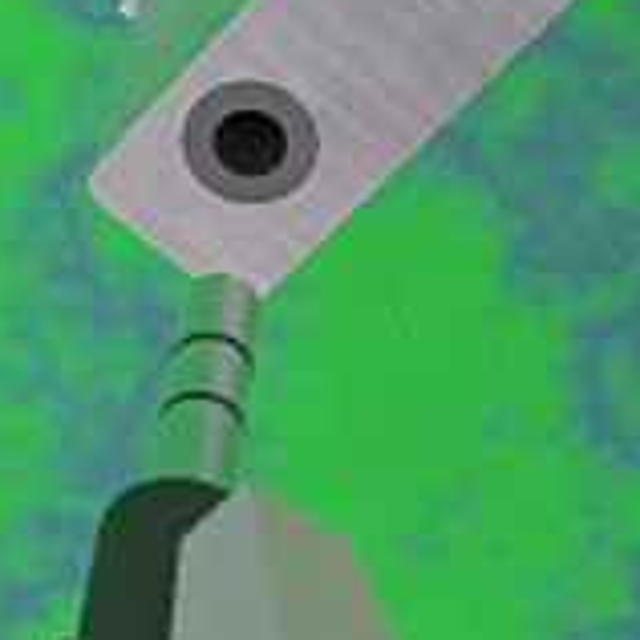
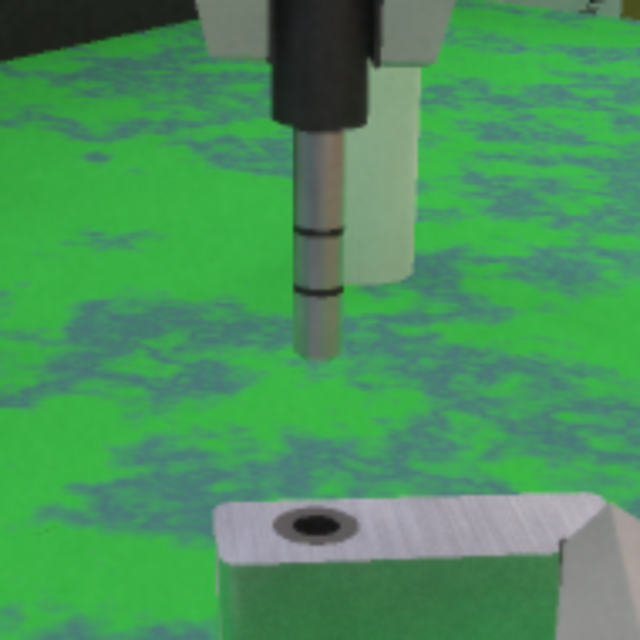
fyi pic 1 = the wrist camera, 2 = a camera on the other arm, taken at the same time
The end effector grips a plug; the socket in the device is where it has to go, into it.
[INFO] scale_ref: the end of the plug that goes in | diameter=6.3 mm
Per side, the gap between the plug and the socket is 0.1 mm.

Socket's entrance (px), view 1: (249, 143)
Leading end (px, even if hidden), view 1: (222, 300)
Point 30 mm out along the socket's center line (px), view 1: (215, 340)
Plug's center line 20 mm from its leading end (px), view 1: (196, 456)
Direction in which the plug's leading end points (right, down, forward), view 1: [0.11, -0.66, 0.74]
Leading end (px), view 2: (317, 356)
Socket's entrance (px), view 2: (316, 525)
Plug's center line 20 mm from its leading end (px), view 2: (318, 202)
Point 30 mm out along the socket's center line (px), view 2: (318, 315)
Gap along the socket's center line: 24.5 mm
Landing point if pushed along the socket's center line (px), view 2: (316, 525)
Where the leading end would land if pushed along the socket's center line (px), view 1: (249, 143)
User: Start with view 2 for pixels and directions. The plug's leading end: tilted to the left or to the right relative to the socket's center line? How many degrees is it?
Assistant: 0°
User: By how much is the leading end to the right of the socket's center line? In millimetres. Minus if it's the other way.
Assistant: 0.0
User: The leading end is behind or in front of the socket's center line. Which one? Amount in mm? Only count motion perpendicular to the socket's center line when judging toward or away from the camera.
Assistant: 0.0 mm
